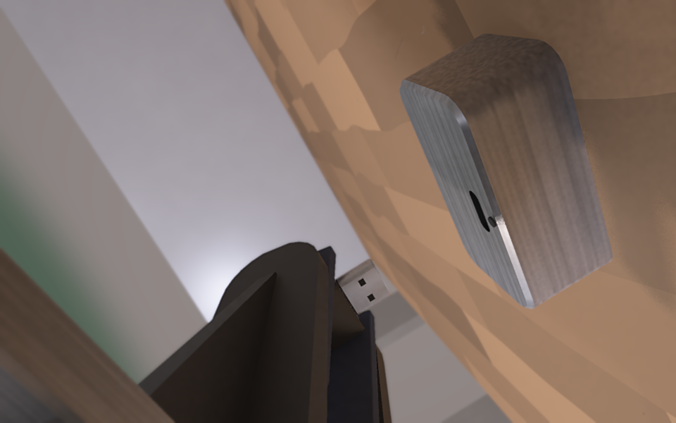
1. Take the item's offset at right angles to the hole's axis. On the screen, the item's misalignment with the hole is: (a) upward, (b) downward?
(b) downward
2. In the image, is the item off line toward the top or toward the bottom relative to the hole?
Toward the bottom
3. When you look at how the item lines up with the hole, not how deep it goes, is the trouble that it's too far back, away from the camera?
No
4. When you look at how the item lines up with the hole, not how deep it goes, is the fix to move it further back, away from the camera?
Yes
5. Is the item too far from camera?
No
